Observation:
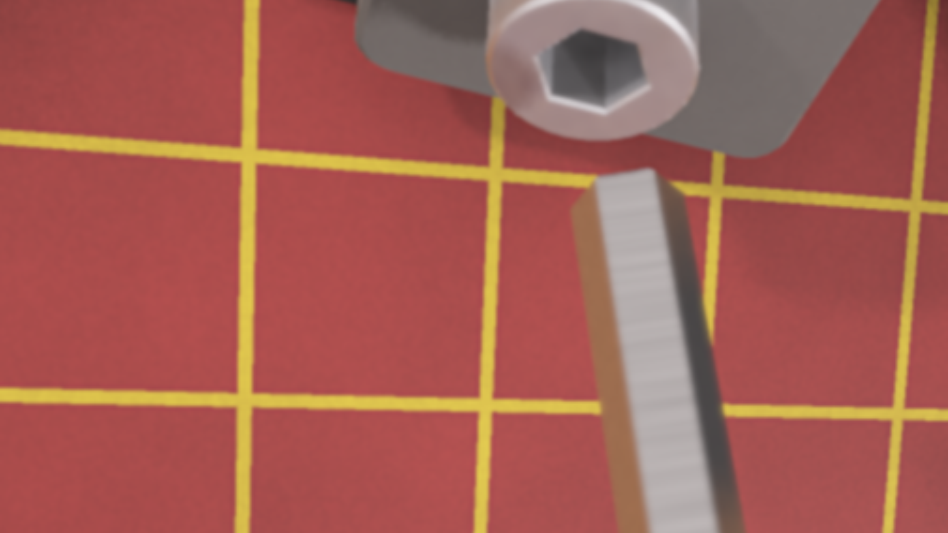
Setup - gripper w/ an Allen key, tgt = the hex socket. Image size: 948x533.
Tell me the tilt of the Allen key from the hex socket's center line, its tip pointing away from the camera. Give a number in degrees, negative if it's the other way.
-8

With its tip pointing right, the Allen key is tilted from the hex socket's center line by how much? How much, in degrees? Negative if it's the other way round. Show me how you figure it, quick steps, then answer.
Tip at x=626, y=195
20 mm back along its center line: x=664, y=422
If it were straight, that would be at x=625, y=409
The difference has a component of 39.6 px right
At about 13.4 px/mm, that's 39.6 / 13.4 = 3.0 mm
Its back end leans asin(3.0 / 20) = 9° that way, so its tip points left
Final answer: -9

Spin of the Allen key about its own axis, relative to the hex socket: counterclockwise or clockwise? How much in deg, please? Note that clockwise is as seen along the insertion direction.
23° counterclockwise
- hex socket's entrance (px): x=593, y=72
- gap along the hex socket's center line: 12.6 mm
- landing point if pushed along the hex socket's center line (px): x=626, y=77
